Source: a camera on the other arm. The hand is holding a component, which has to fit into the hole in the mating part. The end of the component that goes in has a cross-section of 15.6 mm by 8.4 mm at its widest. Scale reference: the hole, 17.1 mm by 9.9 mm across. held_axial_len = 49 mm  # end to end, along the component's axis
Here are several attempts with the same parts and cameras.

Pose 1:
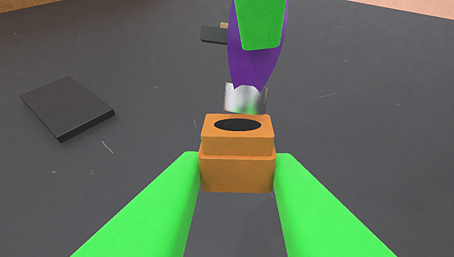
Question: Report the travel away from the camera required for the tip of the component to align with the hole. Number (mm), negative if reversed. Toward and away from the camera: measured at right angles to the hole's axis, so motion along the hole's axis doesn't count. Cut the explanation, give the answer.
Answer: -3.8

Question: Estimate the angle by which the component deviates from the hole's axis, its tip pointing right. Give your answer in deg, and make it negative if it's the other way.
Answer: -7

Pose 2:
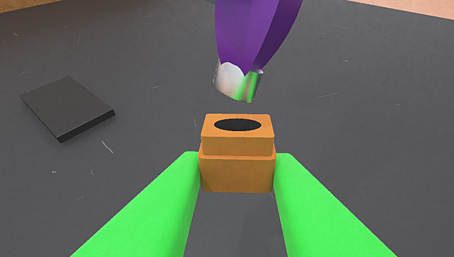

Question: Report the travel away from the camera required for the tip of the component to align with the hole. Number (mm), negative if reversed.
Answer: +2.3

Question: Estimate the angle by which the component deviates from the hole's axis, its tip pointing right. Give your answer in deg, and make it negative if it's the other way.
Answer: -15

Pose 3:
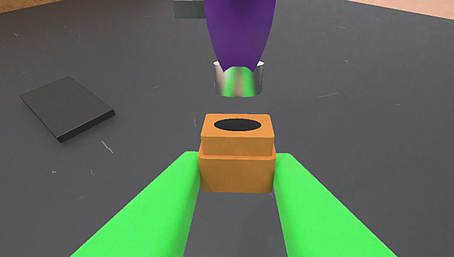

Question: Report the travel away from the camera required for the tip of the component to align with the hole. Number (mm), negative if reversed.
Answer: 0.0

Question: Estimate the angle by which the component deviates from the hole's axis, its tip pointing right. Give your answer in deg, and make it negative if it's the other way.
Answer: 0

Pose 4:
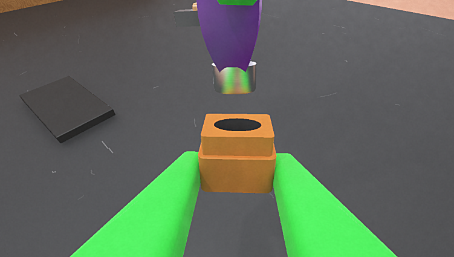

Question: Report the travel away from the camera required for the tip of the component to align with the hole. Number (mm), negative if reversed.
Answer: -9.2

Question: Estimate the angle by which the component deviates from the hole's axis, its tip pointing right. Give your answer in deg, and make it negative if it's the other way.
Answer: +3

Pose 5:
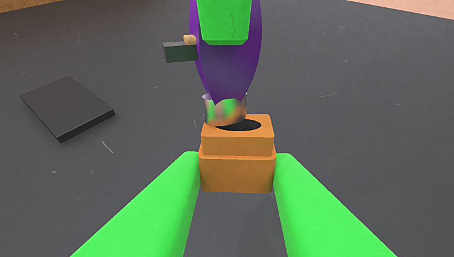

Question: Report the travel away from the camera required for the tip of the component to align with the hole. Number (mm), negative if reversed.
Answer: -0.5

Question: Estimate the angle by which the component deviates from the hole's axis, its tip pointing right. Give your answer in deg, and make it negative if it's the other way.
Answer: 0

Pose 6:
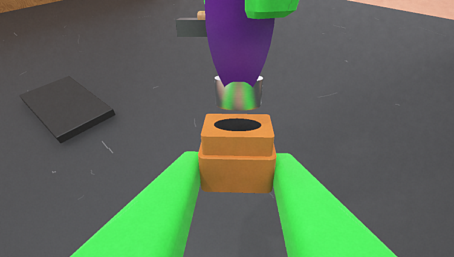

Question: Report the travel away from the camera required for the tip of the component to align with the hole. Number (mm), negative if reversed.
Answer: 0.0

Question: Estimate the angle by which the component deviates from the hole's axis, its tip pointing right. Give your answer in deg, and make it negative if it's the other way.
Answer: 0

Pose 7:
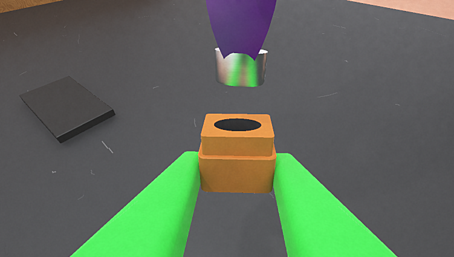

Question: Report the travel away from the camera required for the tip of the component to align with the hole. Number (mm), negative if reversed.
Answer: +1.9

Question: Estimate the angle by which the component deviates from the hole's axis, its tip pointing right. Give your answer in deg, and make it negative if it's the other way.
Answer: -2

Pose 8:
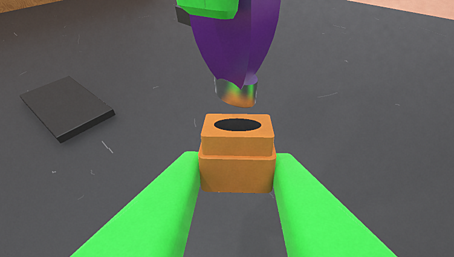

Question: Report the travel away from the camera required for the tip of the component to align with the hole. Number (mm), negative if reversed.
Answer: -1.3

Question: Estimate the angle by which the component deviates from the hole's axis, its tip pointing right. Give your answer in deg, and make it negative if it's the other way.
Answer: +1
